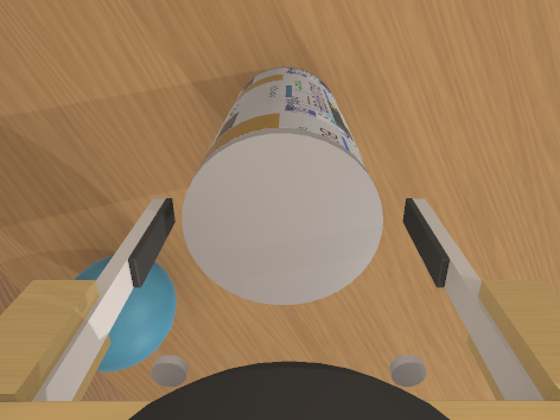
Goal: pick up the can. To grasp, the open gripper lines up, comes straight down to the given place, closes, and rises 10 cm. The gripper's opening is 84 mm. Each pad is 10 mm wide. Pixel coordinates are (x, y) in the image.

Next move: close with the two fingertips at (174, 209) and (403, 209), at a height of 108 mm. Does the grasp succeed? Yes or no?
Yes
